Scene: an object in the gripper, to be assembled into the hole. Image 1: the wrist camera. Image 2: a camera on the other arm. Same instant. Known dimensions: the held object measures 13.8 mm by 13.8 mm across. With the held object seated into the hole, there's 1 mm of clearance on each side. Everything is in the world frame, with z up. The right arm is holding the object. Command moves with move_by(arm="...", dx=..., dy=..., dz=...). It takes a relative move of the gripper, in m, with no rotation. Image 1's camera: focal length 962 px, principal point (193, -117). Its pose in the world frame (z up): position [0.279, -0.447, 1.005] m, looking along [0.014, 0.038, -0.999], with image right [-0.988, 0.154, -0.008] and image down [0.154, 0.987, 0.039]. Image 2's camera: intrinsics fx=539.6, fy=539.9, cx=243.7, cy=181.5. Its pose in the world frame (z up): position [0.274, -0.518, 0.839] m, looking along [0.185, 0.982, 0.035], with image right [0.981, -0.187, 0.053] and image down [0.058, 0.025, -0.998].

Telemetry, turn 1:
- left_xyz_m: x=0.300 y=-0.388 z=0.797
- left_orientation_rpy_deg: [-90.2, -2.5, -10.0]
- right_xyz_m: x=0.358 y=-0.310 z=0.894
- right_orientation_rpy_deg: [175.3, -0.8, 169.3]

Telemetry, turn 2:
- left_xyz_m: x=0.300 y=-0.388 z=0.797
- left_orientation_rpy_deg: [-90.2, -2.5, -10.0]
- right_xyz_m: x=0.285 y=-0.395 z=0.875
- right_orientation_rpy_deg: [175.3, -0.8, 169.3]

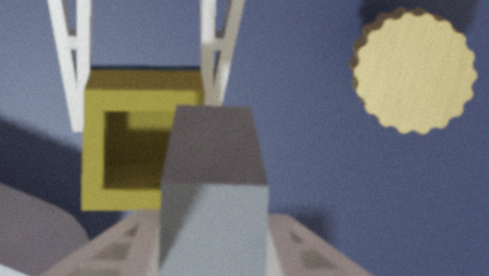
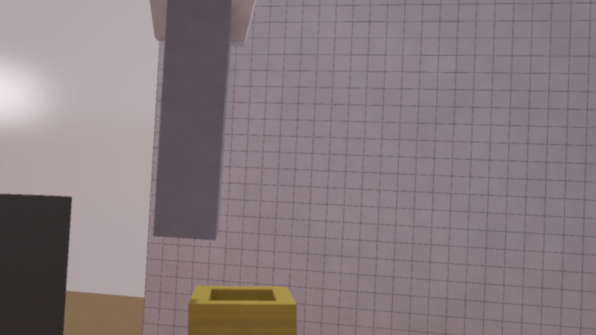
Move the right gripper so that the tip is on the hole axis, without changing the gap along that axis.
move_by(arm="right", dx=0.014, dy=0.004, dz=0.001)
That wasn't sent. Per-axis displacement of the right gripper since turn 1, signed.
x=-0.073 y=-0.085 z=-0.019
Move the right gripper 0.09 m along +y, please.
move_by(arm="right", dx=0.000, dy=0.090, dz=0.000)
